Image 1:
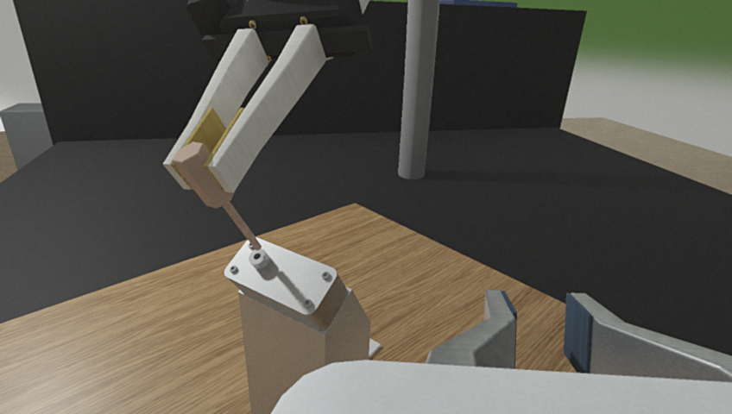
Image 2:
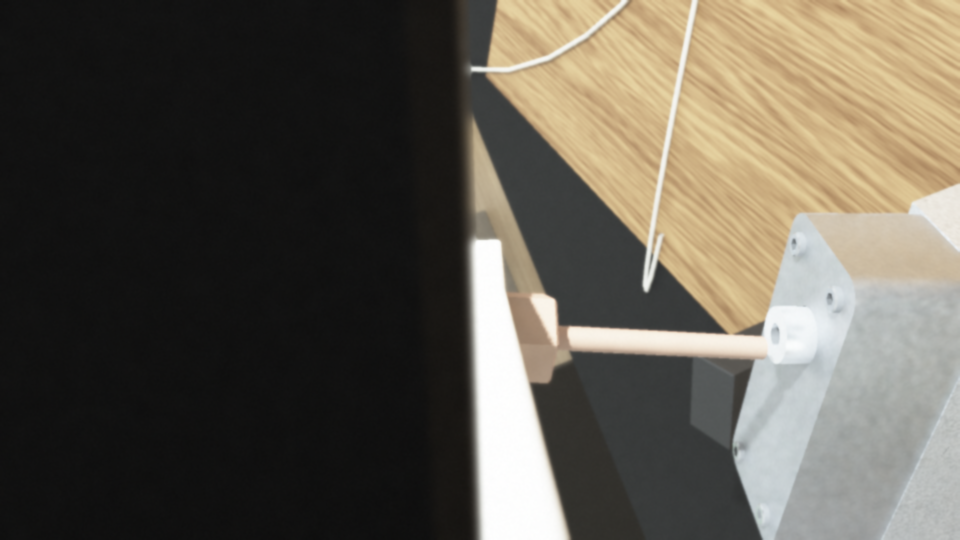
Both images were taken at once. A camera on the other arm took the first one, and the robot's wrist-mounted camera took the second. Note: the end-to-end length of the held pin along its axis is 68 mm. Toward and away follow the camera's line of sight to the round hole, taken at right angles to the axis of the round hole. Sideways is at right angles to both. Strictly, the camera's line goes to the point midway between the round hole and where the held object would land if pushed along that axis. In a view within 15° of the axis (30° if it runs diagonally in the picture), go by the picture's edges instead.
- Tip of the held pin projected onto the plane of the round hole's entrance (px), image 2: [781, 348]
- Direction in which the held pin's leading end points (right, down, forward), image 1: [0.30, 0.70, 0.65]
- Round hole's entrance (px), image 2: [775, 335]

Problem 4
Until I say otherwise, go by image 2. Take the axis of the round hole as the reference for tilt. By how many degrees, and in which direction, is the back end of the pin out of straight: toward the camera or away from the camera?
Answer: 8°, toward the camera

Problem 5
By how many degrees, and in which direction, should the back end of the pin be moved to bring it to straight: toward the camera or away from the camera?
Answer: 8°, away from the camera
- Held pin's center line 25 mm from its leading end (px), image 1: [235, 216]
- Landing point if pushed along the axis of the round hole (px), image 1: [261, 251]
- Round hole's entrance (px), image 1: [257, 256]
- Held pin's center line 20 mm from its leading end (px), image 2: [653, 342]

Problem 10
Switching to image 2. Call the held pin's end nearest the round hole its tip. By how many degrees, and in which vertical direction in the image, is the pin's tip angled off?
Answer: 2° down

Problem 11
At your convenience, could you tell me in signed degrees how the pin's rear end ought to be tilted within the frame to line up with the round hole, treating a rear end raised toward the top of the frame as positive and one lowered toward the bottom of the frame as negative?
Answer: -2°

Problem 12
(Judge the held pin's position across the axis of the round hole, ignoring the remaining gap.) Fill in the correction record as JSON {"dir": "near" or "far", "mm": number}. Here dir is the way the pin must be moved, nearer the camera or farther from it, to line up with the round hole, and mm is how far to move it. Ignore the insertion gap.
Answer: {"dir": "far", "mm": 3}
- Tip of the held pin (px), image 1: [258, 247]

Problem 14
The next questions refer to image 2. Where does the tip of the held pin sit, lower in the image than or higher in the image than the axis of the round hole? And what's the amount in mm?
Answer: Lower, 2 mm

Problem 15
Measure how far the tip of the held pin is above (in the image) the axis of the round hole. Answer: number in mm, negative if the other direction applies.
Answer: -2
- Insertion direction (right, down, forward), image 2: [1.00, 0.01, 0.00]
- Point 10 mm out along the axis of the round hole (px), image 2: [719, 334]
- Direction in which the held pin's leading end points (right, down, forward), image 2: [0.99, 0.06, 0.14]
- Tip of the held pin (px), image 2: [762, 348]

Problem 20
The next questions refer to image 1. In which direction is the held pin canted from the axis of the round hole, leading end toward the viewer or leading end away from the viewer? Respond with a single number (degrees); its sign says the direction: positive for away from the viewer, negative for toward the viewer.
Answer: -8

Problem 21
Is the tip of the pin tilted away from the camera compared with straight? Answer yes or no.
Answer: no
